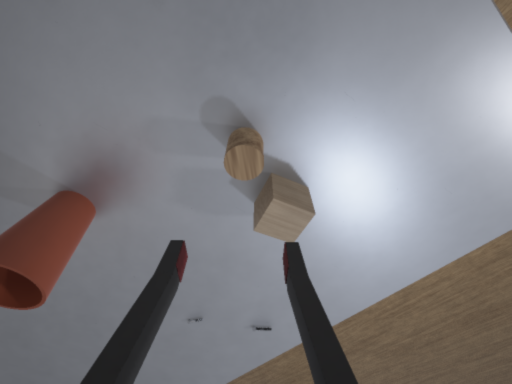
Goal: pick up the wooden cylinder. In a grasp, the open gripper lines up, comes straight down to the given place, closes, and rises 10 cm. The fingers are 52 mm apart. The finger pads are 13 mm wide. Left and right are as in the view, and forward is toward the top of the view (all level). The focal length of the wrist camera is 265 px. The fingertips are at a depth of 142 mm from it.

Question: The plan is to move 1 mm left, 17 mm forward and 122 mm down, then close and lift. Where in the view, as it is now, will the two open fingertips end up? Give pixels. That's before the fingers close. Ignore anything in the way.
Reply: [213, 129] and [272, 130]

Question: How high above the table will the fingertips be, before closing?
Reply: 16 mm

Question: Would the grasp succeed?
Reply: No

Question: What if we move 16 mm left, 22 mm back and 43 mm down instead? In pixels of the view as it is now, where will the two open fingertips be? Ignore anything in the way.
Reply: [181, 223] and [254, 224]

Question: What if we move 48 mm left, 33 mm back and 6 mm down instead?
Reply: [119, 277] and [202, 279]

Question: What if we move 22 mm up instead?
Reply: [176, 284] and [287, 286]

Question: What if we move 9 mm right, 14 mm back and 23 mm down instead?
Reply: [211, 236] and [292, 237]
